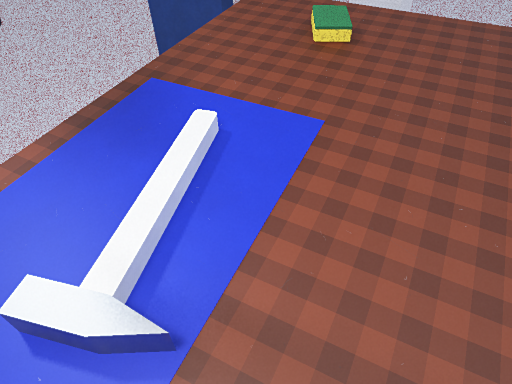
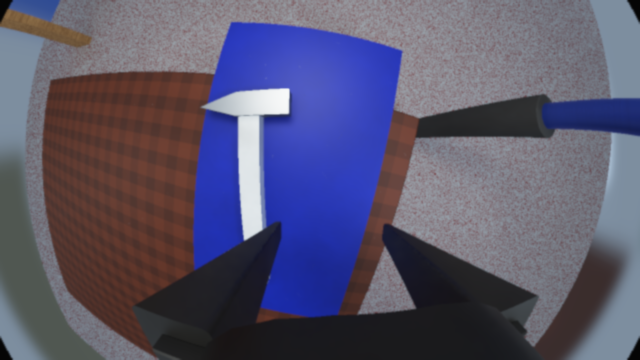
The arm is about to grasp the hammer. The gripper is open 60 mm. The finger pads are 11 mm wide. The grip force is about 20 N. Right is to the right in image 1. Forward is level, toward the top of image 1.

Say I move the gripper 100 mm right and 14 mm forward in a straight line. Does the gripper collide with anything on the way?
No
